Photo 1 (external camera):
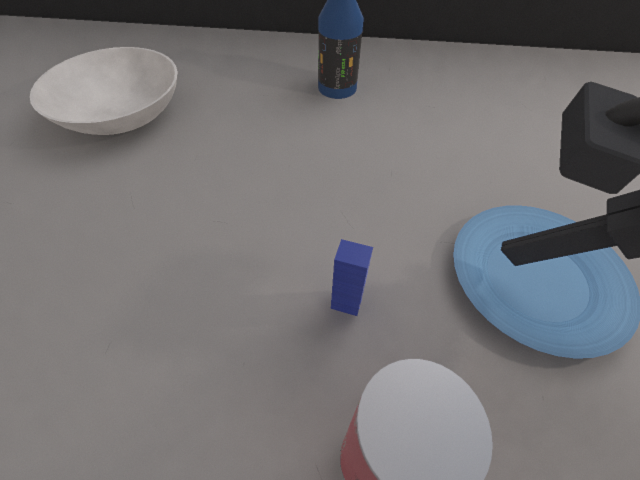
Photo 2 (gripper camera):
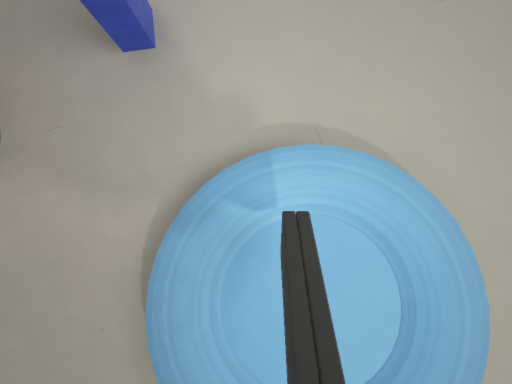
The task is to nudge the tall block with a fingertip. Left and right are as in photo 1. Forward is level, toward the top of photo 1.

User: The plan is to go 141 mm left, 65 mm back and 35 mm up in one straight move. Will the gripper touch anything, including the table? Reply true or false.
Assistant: false
